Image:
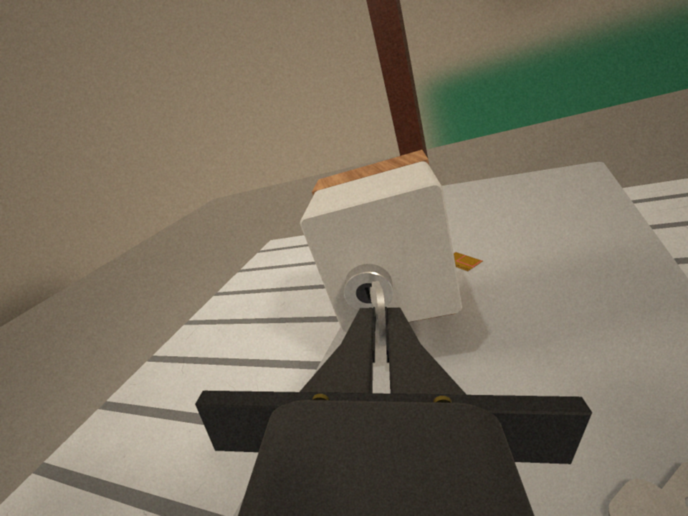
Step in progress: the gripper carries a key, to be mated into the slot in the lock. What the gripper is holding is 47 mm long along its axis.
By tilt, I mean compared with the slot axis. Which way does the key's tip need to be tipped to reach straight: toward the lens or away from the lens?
Toward the lens, by 20°.
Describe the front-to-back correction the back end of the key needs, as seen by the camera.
Leaning away from the camera
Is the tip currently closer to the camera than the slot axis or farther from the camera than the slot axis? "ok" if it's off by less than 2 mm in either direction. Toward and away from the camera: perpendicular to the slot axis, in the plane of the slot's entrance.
Closer
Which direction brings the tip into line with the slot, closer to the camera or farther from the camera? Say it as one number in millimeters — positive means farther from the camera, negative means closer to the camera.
5.0
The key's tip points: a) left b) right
a
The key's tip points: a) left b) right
a
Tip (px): (371, 293)
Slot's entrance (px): (368, 293)
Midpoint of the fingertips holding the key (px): (380, 312)
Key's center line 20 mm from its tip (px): (375, 303)
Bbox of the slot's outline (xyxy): [364, 287, 371, 299]
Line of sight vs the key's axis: 16°
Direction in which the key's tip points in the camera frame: [-0.01, -0.17, 0.99]
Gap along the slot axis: 6.6 mm
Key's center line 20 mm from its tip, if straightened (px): (371, 315)
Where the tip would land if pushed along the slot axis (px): (372, 286)
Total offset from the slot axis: 5.4 mm
